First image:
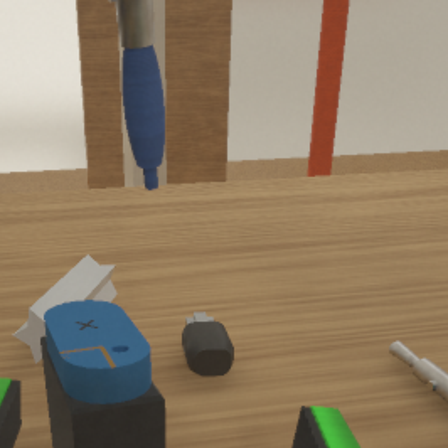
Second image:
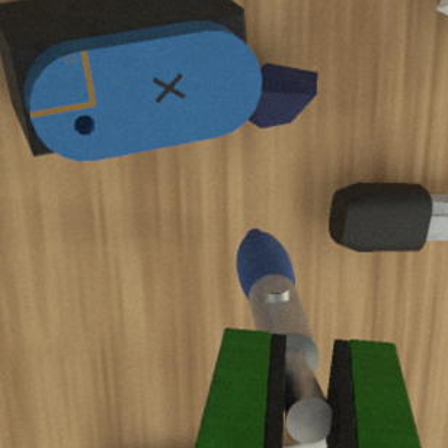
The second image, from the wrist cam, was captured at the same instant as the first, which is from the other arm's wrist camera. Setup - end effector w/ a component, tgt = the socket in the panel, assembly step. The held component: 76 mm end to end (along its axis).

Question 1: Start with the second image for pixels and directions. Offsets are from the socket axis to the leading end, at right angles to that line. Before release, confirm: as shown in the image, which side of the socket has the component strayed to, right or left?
Right
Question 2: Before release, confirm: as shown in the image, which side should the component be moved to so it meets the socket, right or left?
Left
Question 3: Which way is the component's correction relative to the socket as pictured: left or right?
Left
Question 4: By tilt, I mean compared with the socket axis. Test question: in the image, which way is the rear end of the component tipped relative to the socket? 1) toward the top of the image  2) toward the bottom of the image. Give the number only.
1
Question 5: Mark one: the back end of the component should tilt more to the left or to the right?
right
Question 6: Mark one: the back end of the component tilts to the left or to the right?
left
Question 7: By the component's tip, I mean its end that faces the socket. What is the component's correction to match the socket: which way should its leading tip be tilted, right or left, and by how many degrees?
Left, 12 degrees
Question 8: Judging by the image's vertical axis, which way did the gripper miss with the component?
Down
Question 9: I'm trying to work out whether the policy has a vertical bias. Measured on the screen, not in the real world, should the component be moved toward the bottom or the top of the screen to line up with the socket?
Top
